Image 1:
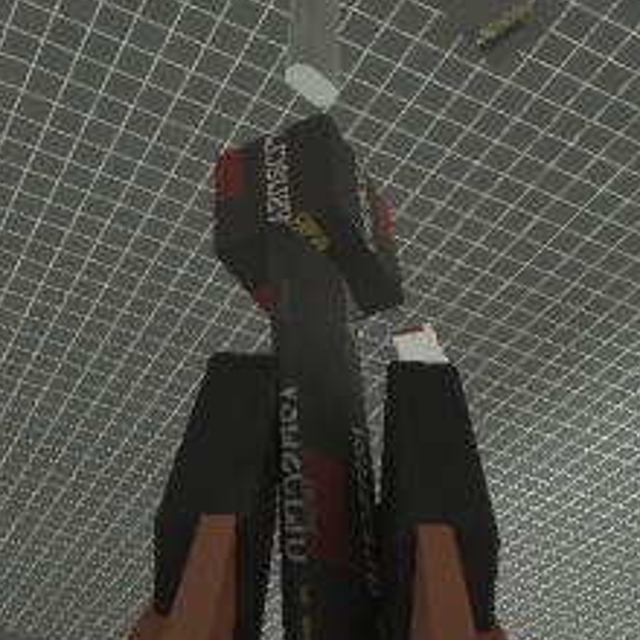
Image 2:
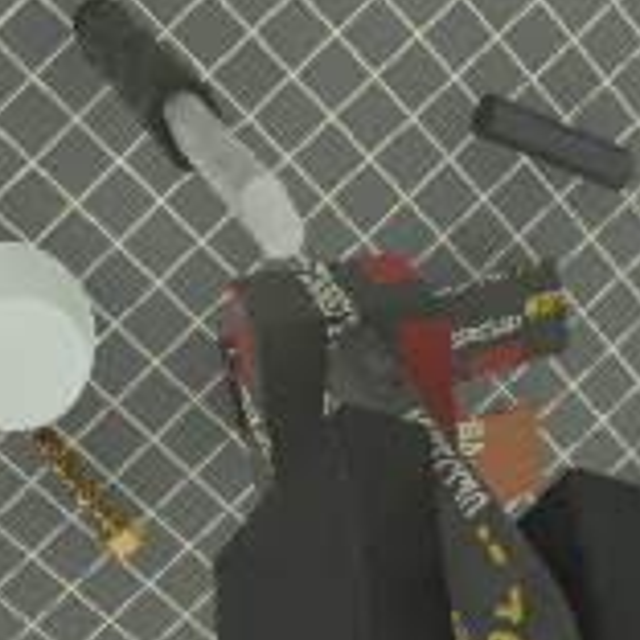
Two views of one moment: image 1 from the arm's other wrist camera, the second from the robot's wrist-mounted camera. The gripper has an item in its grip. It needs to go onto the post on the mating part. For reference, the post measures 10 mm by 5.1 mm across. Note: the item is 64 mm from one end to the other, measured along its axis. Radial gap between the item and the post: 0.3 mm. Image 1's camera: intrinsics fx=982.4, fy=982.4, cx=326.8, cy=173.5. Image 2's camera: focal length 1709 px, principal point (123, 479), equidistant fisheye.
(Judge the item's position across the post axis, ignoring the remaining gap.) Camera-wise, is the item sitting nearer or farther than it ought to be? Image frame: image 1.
nearer
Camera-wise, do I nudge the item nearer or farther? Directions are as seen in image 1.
farther
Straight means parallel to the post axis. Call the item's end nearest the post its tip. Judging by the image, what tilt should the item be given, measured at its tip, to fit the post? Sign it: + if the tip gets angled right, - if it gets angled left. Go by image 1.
5°
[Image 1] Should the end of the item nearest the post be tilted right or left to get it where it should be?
right
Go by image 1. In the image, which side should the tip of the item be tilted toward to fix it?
Right
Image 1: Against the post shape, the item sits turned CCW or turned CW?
CW
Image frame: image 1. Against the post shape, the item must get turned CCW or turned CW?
CCW
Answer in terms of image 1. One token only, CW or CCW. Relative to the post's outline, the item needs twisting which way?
CCW
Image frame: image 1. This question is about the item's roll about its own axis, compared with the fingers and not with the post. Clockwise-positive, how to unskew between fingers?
+27°
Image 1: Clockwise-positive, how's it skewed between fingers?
-27°
